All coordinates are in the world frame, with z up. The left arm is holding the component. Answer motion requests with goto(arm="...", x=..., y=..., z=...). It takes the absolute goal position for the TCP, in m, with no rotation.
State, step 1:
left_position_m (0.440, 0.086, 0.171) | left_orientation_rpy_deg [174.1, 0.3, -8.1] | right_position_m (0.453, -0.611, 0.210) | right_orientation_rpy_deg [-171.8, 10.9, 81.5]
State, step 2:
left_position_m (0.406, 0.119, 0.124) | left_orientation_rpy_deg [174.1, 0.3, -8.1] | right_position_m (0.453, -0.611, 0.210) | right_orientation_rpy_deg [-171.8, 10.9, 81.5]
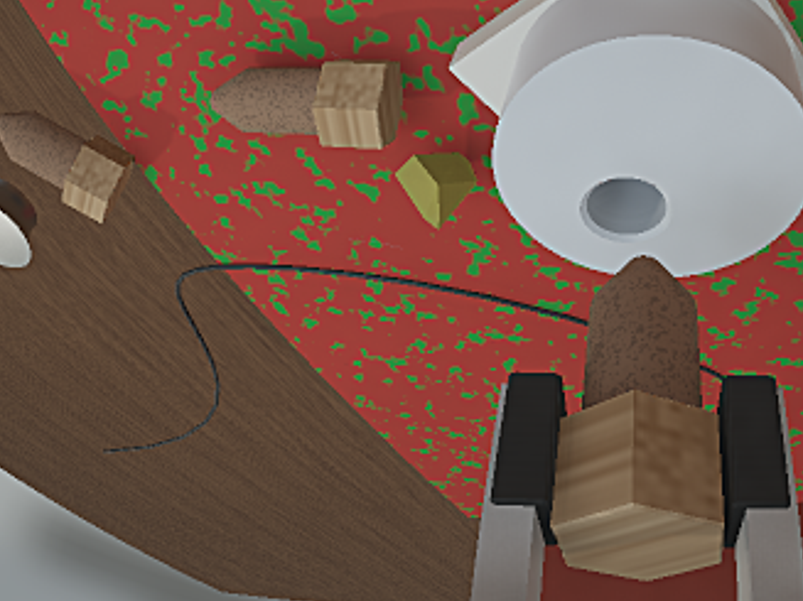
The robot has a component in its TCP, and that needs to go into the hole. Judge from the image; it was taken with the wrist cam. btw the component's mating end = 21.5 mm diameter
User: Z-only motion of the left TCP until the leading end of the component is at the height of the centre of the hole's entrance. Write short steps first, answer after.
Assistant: Now at (0.406, 0.119, 0.124)
Move by (0.000, 0.000, -0.039)
x: 0.406 + 0.000 = 0.406
y: 0.119 + 0.000 = 0.119
z: 0.124 - 0.039 = 0.085
Answer: goto(arm="left", x=0.406, y=0.119, z=0.085)
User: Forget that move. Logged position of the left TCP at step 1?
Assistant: (0.440, 0.086, 0.171)
